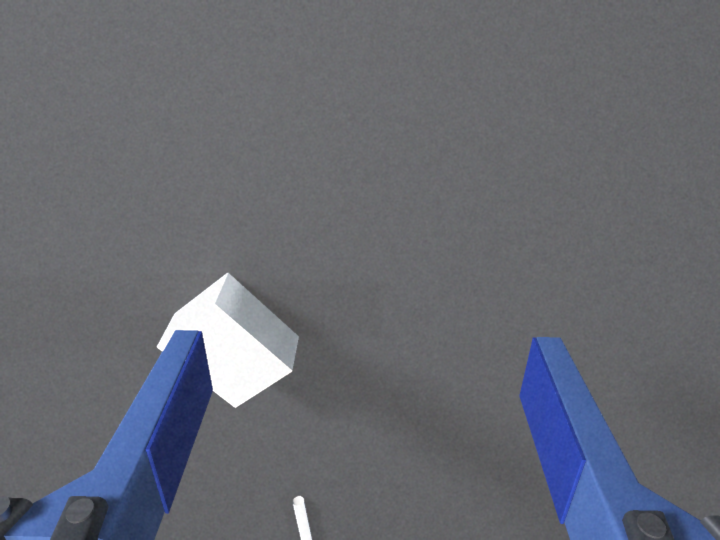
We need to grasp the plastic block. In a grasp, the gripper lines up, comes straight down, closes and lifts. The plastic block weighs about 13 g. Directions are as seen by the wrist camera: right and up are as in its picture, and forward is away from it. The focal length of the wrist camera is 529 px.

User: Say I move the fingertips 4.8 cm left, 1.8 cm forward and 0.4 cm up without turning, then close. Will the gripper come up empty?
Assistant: No

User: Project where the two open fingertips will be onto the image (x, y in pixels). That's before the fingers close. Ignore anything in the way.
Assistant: (70, 338) and (353, 344)

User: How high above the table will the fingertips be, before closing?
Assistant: 1.3 cm
